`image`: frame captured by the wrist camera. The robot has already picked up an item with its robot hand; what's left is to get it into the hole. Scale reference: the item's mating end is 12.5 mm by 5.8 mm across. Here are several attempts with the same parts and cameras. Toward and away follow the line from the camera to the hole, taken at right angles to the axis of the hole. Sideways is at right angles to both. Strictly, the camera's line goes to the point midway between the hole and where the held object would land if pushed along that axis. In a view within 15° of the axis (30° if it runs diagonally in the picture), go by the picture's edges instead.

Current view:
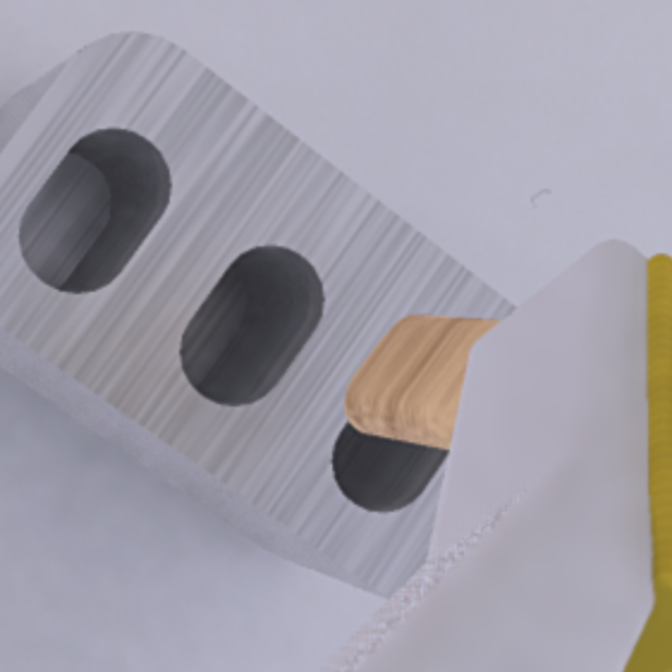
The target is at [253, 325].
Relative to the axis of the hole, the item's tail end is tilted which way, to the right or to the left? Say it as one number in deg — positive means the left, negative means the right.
-6

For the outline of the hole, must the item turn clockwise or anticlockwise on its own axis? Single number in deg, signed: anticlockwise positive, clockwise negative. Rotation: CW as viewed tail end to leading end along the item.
+2

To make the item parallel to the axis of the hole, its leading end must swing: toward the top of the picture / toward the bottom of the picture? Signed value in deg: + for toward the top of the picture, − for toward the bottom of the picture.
-2

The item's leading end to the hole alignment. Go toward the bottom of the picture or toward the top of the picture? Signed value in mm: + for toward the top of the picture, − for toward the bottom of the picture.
+4.3

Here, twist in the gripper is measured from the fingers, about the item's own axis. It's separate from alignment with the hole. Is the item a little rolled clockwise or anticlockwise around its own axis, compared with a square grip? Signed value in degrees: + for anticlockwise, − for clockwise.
0

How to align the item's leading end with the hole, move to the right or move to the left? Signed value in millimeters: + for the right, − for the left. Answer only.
-5.4
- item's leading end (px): [378, 371]
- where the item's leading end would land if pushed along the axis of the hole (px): [304, 366]

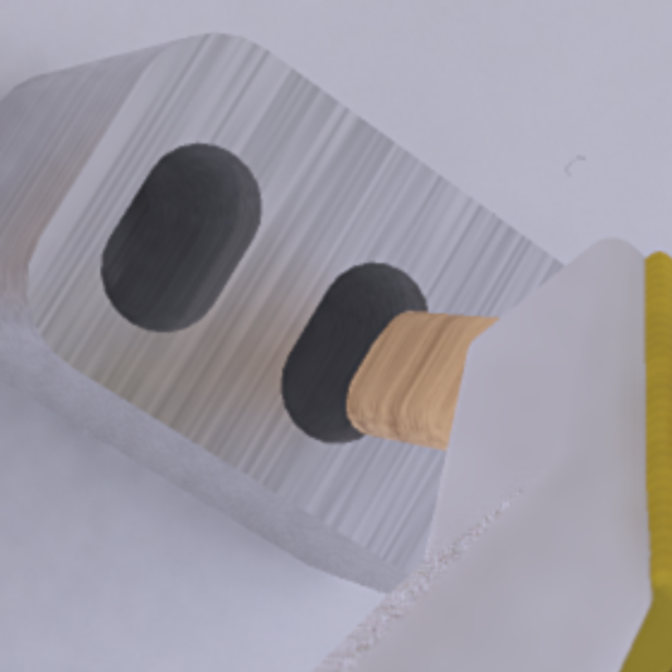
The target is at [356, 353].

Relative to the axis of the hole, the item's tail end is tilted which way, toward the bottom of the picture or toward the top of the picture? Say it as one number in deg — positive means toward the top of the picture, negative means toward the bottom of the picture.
0

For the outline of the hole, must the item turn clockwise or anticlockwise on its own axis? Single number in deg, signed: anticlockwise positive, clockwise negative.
0

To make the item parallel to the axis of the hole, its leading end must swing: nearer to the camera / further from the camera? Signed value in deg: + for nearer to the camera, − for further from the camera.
0

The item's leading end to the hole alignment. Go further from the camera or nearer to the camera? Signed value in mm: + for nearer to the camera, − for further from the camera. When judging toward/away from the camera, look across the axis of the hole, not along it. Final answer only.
+2.0

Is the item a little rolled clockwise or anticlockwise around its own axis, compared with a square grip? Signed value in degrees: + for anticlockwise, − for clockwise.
+6

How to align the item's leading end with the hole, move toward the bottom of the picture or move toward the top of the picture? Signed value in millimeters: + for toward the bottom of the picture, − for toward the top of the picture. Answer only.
-1.5
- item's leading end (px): [377, 371]
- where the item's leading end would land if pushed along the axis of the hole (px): [374, 370]

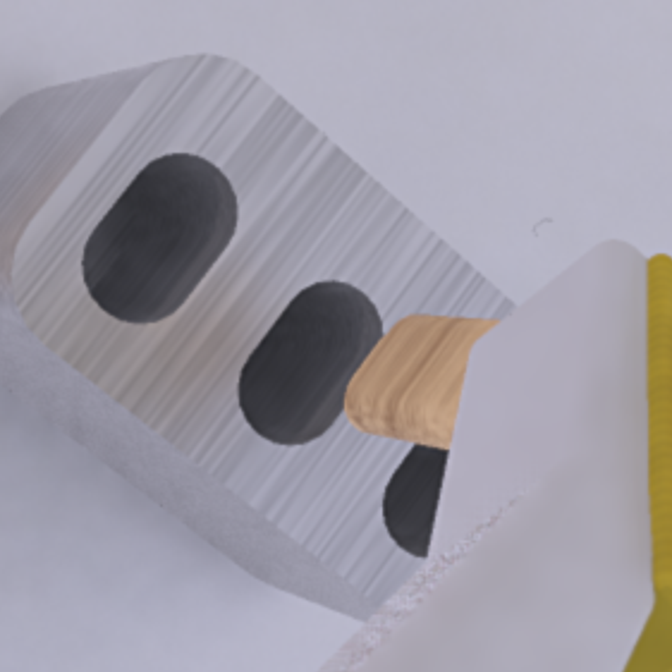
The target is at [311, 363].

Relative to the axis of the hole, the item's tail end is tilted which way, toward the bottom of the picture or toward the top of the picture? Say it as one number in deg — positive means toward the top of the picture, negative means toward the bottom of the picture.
0

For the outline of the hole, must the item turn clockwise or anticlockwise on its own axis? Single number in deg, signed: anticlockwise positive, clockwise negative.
0

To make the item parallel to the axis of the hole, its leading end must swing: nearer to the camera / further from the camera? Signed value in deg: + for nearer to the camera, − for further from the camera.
0

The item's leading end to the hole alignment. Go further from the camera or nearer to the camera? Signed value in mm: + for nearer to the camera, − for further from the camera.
0.0

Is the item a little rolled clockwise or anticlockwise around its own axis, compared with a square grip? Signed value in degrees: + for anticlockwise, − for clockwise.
0

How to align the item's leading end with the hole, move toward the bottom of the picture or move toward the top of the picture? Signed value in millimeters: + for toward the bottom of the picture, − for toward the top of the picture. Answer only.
0.0
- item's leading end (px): [378, 371]
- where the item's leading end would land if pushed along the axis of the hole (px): [311, 363]

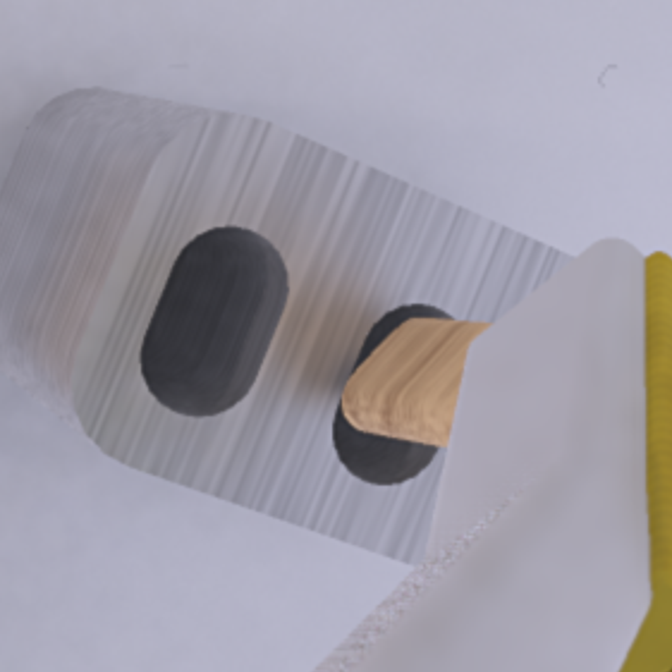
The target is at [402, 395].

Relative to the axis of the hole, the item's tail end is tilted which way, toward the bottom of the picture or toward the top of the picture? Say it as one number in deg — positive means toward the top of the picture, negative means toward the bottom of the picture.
+6

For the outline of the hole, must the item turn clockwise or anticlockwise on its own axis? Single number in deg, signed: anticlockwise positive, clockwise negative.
+24

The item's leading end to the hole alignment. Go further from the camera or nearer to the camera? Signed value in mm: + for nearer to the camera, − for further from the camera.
-4.0

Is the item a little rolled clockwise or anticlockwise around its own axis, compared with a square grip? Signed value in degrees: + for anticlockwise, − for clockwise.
-7

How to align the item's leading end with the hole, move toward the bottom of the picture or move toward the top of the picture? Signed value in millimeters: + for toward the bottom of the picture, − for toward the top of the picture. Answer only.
+1.0
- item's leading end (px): [378, 372]
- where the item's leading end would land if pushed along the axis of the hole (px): [371, 368]

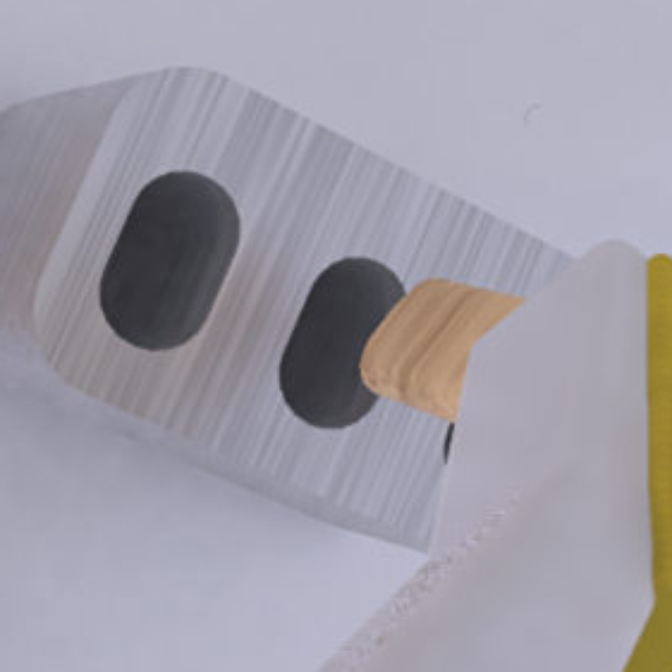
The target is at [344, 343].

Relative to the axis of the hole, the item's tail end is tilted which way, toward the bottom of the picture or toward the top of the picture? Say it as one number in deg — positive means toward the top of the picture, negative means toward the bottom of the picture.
-4

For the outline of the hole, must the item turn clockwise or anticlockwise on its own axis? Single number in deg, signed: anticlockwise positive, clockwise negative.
+14

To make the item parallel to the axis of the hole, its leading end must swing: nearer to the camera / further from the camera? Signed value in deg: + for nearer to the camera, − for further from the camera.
+2

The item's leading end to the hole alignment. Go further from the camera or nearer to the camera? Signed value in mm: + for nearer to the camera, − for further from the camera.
-1.6

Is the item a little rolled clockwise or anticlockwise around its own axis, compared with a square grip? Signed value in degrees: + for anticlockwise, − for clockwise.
0

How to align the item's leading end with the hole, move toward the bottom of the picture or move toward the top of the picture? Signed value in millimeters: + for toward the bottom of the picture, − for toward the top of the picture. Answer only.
+1.6
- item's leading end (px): [396, 332]
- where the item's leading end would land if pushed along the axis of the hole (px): [332, 326]

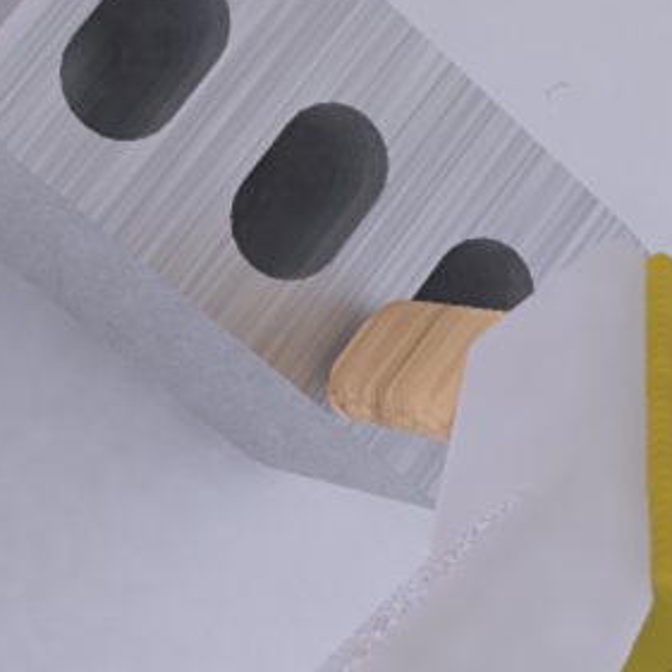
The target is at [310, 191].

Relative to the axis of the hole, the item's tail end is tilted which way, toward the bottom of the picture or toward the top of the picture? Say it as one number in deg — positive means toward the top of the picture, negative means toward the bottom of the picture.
-2

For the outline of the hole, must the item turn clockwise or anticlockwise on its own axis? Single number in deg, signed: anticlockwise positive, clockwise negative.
0

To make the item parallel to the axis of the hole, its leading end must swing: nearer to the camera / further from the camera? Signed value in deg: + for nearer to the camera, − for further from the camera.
-2

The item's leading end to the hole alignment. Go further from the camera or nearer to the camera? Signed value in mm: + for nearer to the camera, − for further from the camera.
+4.7

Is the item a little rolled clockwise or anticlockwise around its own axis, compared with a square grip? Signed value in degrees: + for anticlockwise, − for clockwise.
0

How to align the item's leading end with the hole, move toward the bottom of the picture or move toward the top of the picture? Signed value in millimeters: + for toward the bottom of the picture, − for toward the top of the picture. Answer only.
-15.2
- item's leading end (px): [361, 356]
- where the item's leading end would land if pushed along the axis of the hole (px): [354, 355]

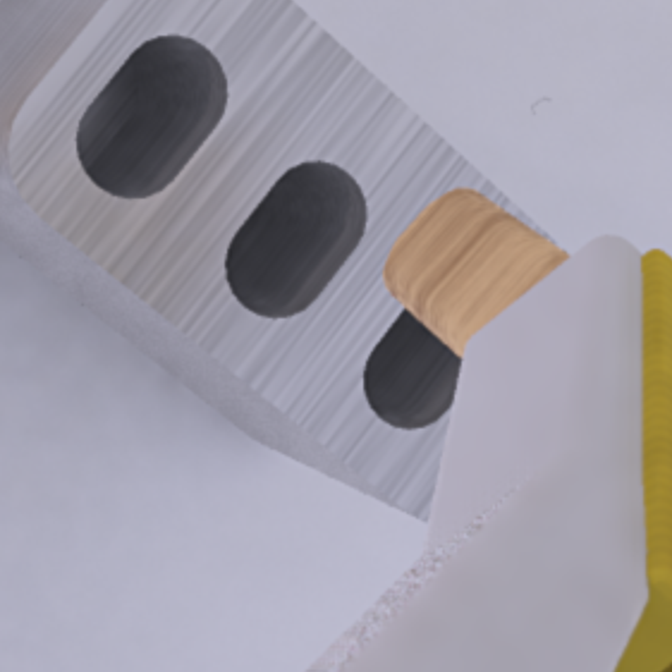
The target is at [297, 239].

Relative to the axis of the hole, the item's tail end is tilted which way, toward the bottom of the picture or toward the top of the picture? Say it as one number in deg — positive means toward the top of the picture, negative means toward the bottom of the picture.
-11

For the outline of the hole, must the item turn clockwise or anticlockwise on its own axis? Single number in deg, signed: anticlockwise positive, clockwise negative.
0

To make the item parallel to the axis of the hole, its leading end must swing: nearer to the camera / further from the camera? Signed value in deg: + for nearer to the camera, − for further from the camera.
+2

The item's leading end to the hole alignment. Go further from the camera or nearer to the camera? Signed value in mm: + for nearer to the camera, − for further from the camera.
+1.7

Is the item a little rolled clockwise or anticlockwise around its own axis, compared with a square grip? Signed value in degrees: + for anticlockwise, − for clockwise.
-1

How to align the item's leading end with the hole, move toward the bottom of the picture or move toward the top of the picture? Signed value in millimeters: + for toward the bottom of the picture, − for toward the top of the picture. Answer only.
+2.9
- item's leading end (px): [424, 234]
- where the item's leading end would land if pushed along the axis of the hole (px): [317, 215]
